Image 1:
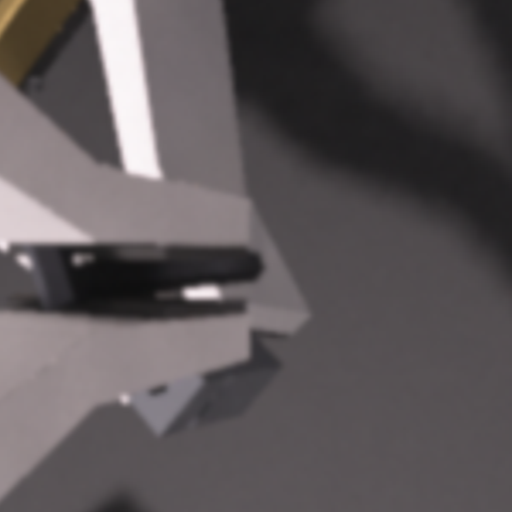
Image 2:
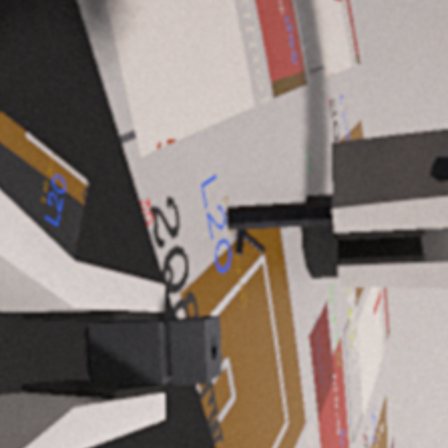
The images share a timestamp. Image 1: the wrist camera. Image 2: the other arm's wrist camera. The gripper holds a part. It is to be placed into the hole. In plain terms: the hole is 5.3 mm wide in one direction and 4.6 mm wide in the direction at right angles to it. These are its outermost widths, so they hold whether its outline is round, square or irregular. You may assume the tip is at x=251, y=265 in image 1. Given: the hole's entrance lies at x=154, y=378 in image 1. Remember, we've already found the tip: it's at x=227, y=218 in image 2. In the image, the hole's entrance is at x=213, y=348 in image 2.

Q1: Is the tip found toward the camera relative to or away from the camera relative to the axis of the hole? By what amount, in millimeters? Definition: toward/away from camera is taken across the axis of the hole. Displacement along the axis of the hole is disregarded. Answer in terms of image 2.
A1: away, 2.0 mm

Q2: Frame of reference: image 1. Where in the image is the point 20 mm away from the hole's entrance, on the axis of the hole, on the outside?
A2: x=61, y=394

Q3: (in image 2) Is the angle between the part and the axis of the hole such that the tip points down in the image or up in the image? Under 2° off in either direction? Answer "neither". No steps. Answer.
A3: neither

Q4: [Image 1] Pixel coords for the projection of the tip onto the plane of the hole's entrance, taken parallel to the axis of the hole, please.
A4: x=263, y=265

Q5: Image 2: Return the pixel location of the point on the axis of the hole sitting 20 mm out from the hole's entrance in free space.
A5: x=322, y=346

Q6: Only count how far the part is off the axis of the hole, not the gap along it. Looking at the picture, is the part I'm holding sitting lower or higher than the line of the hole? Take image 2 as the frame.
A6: higher

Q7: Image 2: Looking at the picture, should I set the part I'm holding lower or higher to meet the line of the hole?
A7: lower

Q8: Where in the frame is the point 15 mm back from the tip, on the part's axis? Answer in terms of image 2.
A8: x=308, y=214

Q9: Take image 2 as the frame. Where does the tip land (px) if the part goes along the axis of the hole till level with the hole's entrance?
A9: x=210, y=219

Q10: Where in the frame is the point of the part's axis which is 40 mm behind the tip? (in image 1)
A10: x=50, y=284

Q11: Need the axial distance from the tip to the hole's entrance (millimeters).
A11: 3.2 mm

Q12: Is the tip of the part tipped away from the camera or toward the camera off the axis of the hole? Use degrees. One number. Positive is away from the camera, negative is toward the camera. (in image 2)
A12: -2

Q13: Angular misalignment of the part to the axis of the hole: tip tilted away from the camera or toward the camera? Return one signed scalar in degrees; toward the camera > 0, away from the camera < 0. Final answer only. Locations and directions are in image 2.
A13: 2

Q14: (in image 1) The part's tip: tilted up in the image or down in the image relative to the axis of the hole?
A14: up
